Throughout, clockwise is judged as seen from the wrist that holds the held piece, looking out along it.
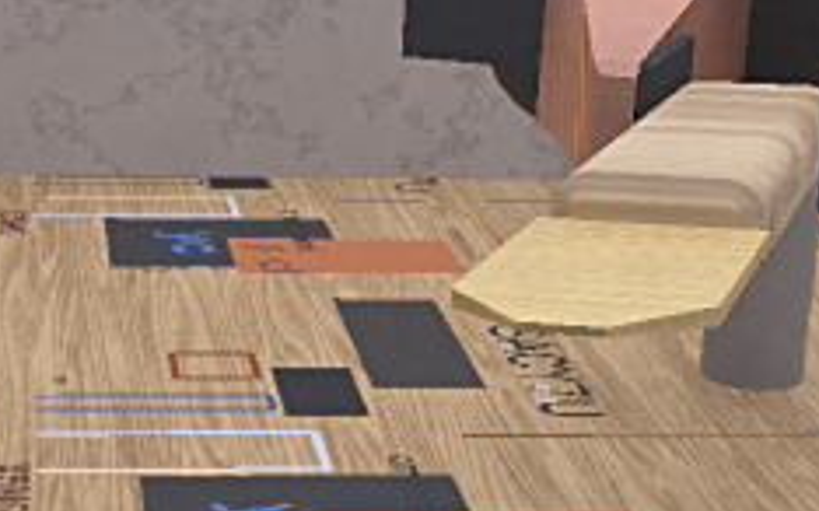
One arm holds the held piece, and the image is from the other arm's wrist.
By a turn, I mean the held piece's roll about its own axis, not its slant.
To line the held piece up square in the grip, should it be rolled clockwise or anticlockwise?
anticlockwise
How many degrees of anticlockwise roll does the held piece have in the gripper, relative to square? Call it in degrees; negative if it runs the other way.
-3
